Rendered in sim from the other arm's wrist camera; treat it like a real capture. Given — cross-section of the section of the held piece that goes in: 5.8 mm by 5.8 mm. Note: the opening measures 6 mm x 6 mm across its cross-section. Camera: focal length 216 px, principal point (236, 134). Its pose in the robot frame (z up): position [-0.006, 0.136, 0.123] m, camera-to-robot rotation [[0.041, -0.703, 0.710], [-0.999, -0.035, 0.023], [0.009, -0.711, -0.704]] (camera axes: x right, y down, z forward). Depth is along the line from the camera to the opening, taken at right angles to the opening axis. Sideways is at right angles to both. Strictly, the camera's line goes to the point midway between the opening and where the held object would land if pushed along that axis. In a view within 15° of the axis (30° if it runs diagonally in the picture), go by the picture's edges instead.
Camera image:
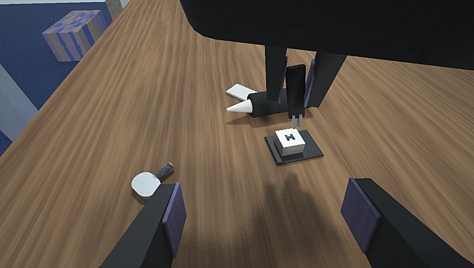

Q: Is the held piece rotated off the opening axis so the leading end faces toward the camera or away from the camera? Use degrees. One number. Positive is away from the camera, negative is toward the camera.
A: 7

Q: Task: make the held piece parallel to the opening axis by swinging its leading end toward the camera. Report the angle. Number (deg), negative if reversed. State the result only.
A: 7

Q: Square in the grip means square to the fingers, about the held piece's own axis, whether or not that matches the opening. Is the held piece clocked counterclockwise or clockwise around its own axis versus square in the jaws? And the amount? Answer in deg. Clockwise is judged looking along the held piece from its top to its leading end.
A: Unclear from this view: somewhere between 1° counterclockwise and 43° counterclockwise. A closer look or another angle would help.

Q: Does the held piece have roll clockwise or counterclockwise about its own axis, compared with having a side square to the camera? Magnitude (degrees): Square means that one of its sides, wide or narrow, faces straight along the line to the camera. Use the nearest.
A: Can't tell exactly from this view: probably between 18° clockwise and 24° counterclockwise. A closer look or another angle would help.

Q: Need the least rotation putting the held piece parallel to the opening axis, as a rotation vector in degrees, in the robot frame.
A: [13, 3, 0]

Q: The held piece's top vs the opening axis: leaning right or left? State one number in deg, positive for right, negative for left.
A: -12

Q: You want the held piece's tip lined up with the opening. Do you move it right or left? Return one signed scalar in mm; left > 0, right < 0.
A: 3

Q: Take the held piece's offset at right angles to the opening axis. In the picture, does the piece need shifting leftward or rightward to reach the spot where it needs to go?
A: It needs shifting leftward.

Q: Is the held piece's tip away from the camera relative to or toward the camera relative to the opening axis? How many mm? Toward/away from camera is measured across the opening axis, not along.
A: 6 mm toward

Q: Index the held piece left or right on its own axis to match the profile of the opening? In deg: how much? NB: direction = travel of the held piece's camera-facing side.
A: Unclear from this view: probably between 9° left and 34° right. A closer look or another angle would help.

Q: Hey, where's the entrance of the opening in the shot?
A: (289, 137)

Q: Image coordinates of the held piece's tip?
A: (296, 125)

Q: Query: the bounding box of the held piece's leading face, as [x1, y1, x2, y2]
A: [291, 122, 302, 129]

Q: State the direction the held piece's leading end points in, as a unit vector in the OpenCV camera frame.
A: [0.22, 0.66, 0.71]

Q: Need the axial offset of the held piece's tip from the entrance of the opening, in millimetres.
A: 17

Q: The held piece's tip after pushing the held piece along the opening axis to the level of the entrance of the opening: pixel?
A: (291, 144)

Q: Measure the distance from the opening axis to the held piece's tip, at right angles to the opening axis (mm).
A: 7
